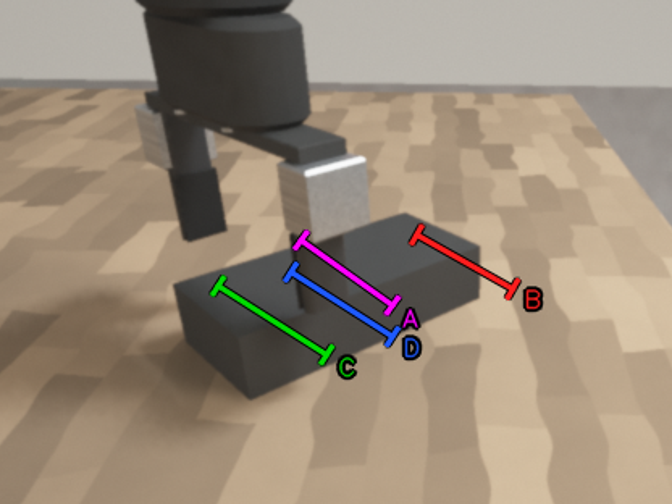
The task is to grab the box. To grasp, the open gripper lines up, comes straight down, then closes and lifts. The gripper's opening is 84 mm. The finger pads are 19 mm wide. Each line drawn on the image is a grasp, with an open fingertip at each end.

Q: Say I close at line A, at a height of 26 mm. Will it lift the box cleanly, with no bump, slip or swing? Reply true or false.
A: true
